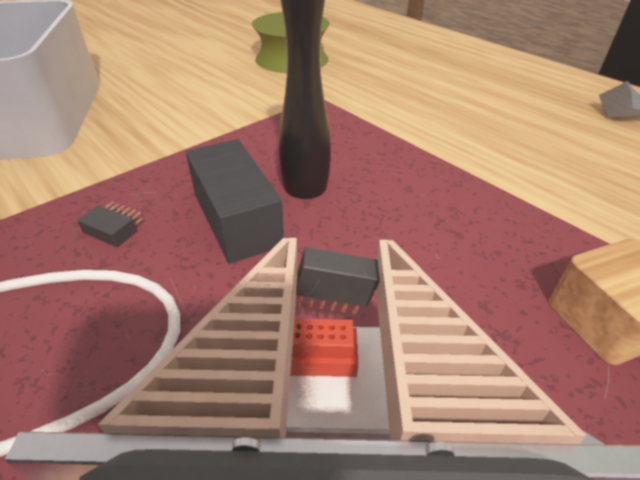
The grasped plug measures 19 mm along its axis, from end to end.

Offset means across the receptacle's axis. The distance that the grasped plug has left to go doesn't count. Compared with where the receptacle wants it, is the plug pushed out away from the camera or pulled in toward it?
Pushed out

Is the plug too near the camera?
No

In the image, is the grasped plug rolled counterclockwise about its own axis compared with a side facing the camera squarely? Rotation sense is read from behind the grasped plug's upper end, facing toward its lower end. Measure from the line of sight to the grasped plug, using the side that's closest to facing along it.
Yes

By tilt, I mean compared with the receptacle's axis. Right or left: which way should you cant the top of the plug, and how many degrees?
Left, 12 degrees

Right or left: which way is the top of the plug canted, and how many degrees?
Right, 12 degrees

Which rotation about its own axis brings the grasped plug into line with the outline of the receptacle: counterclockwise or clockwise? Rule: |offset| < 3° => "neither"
neither
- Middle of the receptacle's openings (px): (314, 331)
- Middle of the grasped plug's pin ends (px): (326, 303)
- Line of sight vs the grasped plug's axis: 39°
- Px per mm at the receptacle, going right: 3.2
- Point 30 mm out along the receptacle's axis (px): (315, 265)
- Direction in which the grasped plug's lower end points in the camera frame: [-0.22, 0.69, 0.68]
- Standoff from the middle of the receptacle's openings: 8.4 mm
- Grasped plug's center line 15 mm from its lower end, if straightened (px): (327, 270)
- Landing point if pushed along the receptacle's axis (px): (325, 320)
